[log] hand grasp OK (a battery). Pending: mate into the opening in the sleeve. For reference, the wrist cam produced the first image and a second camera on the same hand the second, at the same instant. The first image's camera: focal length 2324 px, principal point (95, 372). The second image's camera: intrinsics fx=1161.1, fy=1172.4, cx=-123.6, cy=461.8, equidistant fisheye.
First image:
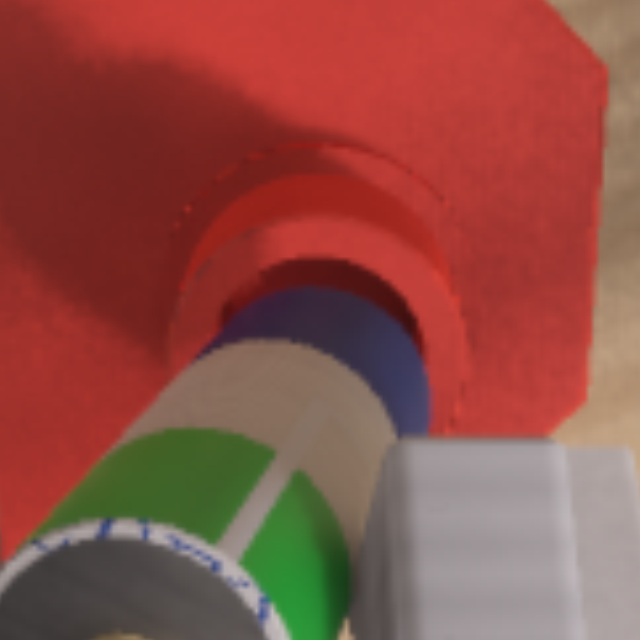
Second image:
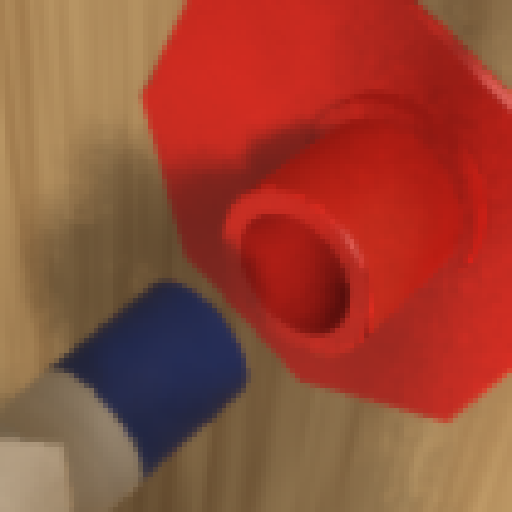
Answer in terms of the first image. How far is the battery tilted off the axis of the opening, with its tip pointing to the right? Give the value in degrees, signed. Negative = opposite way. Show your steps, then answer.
Tip at (315, 400)
30 mm back along its center line: (220, 544)
If it were straight, that would be at (310, 544)
The difference has a component of 90.7 px to the left
At about 20.56 px/mm, that's 90.7 / 20.56 = 4.4 mm
Its rear end leans asin(4.4 / 30) = 8° that way, so its tip points to the right
=> +8
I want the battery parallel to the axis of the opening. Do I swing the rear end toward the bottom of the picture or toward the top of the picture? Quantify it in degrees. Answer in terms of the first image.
0°
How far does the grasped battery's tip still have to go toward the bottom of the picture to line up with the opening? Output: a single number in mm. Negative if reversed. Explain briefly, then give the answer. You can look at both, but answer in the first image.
Tip at (315, 400), opening at (315, 364)
Gap along the axis ≈ 15.4 mm
Pushed straight in, it lands at (316, 346)
Its miss has a component of 17.5 px toward the top of the picture
Scale that way ≈ 14.45 px/mm
Offset = 17.5 / 14.45 = 1.2 mm
=> +1.2
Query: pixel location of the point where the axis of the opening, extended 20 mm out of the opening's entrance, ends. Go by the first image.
(313, 438)
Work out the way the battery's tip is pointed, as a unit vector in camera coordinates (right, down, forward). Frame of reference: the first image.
[0.24, -0.22, 0.94]
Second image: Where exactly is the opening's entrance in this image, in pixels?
(293, 275)
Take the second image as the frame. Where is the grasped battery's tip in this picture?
(198, 337)
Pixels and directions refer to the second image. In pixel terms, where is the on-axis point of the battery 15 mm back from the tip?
(93, 425)
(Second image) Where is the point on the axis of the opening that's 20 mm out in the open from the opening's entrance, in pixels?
(177, 369)
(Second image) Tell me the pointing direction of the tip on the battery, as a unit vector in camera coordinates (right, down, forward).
[0.77, -0.60, 0.20]
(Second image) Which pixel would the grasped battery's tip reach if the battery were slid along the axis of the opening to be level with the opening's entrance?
(286, 266)
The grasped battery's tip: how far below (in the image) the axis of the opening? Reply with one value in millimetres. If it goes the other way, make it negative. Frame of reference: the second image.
-1.2
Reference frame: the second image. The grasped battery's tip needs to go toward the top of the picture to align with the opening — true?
No
